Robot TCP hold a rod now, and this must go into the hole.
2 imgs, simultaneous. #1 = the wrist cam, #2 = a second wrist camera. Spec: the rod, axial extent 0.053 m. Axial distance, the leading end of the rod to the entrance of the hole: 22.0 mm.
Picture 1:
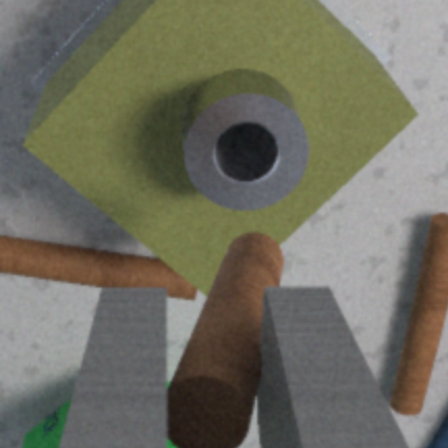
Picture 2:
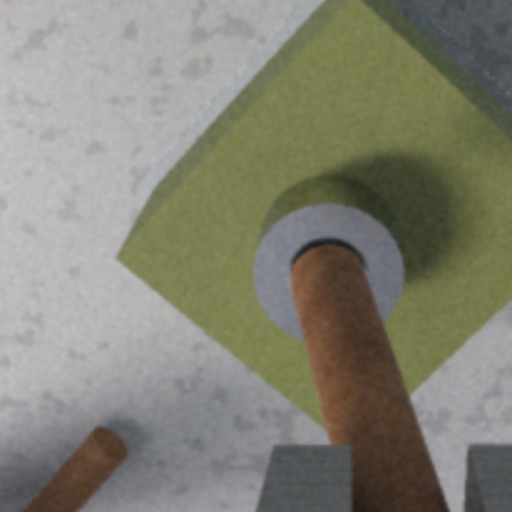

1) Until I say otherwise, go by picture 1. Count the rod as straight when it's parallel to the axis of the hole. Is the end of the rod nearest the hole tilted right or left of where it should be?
right
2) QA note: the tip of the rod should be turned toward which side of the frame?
Left
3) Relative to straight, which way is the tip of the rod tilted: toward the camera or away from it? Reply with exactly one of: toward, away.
away
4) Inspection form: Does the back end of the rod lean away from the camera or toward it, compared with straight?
The back end leans 13° toward the camera.
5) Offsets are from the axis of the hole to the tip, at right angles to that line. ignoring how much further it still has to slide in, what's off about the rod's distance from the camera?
it's too far
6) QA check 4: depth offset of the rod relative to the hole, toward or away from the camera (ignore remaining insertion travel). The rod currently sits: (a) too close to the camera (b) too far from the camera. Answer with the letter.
b
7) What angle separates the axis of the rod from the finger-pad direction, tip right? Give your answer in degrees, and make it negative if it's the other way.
10
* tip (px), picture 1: (254, 261)
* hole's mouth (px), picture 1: (246, 153)
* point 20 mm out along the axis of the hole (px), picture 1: (257, 204)
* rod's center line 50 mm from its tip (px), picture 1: (208, 405)
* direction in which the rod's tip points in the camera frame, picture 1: [0.18, -0.22, 0.96]
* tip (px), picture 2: (327, 277)
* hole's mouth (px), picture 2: (328, 275)
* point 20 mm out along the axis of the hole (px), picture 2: (325, 335)
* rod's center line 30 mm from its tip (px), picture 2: (377, 443)
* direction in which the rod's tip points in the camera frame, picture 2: [-0.18, -0.57, 0.80]
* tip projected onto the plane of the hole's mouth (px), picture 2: (330, 218)
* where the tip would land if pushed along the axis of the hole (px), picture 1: (243, 199)
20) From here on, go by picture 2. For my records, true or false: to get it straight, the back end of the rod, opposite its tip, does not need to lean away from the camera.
True
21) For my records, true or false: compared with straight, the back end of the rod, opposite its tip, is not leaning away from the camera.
False
